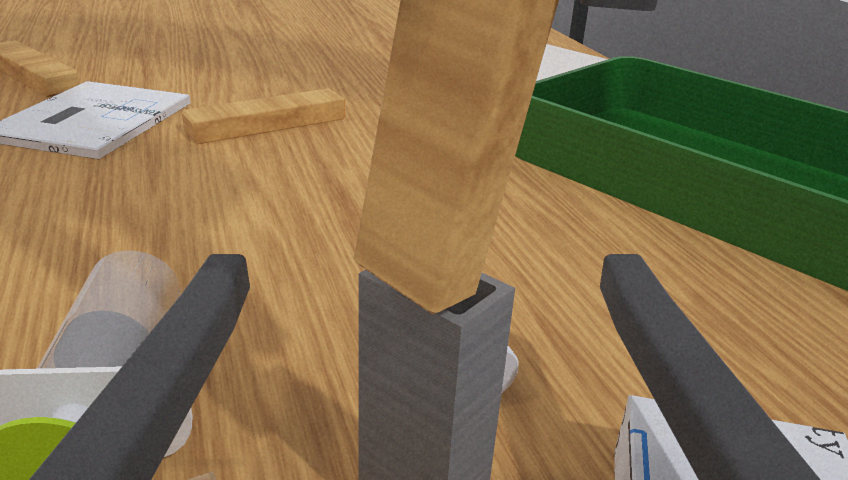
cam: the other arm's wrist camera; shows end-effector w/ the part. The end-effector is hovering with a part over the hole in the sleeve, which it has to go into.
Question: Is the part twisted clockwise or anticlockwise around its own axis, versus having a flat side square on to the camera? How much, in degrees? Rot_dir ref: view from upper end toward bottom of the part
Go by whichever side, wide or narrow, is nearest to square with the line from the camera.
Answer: 35° clockwise

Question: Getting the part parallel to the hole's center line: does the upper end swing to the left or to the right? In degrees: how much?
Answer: 9° left

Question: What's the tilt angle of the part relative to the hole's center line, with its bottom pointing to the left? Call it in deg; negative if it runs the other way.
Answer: 9

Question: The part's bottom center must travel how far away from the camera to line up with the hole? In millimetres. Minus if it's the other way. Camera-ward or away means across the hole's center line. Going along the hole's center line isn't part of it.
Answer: 7

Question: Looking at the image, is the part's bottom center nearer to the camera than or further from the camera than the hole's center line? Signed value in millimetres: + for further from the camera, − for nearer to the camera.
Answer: -7

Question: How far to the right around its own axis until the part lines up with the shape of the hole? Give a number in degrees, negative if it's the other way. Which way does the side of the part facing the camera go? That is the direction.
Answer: 2

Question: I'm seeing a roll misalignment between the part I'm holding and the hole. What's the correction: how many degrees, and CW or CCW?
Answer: 2° CCW

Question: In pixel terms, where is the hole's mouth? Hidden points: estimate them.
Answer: (436, 280)

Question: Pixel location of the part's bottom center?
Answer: (412, 281)

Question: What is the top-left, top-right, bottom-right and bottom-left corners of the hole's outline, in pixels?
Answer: (374, 273), (416, 249), (499, 288), (459, 316)

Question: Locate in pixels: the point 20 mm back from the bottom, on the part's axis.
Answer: (440, 162)

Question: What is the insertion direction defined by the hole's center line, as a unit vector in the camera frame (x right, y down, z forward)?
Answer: [-0.05, 0.86, 0.51]

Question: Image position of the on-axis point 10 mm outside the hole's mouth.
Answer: (439, 227)

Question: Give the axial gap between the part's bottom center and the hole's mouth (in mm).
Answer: 4

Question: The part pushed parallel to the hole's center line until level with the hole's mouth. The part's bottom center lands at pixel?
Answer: (411, 303)
